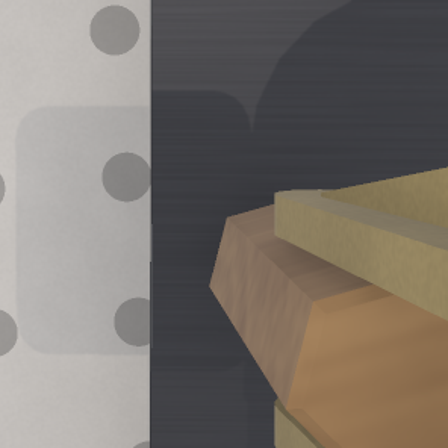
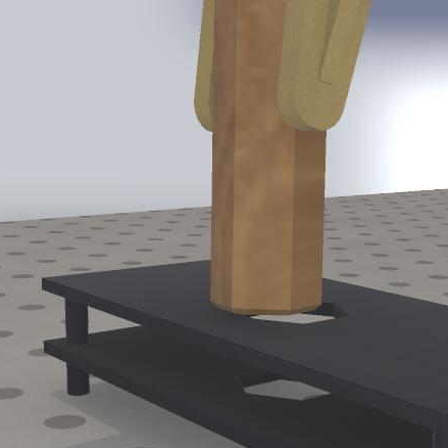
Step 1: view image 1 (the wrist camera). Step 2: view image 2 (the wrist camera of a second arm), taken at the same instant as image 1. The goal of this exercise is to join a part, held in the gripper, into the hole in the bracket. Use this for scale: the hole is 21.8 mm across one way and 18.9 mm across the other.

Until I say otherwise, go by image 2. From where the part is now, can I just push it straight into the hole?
No. Tilt the part's tail end 4° to the near side, pivoting on its leading end. Roll it 16° clockwise, as seen from its tail end. Move the part 5.1 mm right and 2.5 mm to the far side. Then guide it straight in.
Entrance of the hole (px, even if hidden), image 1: (312, 274)
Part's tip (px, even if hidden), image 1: (276, 265)
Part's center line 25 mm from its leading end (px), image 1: (309, 297)
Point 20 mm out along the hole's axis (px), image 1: (334, 308)
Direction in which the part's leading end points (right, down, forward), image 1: [-0.03, 0.00, 1.00]
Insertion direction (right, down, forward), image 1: [0.02, -0.06, 1.00]
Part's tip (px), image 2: (265, 308)
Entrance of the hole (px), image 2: (292, 310)
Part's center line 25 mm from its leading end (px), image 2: (268, 175)
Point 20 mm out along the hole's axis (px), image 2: (294, 206)
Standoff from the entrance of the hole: 0.7 mm
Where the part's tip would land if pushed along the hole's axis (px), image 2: (265, 312)
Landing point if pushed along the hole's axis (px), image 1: (275, 264)
